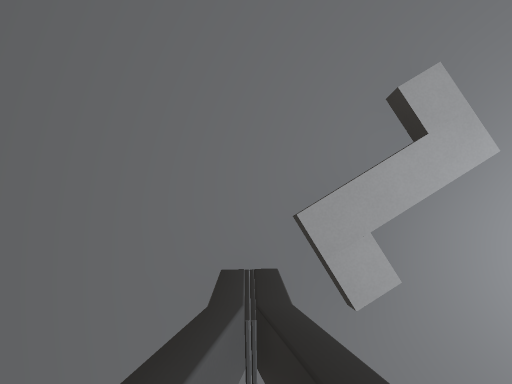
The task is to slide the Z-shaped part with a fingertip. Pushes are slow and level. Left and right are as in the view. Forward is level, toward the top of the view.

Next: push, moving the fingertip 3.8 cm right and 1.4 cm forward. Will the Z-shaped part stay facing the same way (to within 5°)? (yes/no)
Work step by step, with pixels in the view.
The push goes from (249, 296) to (361, 255).
In the view, it goes mostly right.
The center of mass is at (393, 184).
The push's line passes below the center of mass.
Pushing right, below the center of mass, turns it counterclockwise.
Answer: no
